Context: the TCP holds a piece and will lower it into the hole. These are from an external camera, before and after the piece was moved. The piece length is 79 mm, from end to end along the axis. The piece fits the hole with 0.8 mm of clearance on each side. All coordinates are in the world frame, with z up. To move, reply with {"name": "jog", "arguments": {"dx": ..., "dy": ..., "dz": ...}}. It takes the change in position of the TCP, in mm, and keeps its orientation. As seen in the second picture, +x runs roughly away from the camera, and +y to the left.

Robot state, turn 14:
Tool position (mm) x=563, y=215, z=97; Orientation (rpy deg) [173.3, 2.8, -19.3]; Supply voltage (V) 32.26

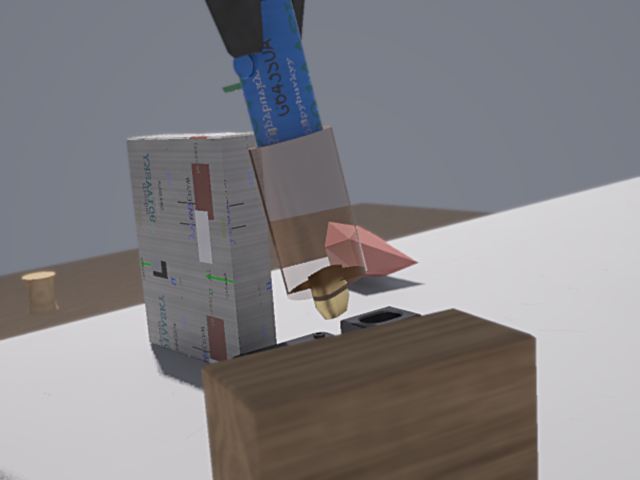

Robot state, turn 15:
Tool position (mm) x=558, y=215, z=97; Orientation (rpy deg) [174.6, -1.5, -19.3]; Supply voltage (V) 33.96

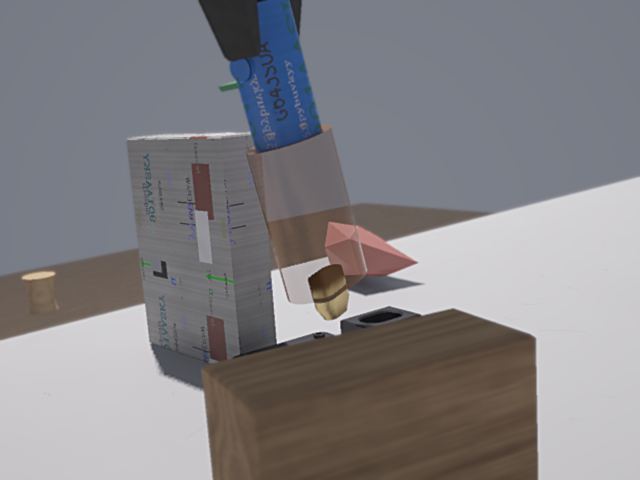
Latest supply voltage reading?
33.96 V

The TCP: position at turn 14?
x=563, y=215, z=97

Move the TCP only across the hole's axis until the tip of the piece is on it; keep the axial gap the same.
{"name": "jog", "arguments": {"dx": 9, "dy": -12, "dz": 0}}
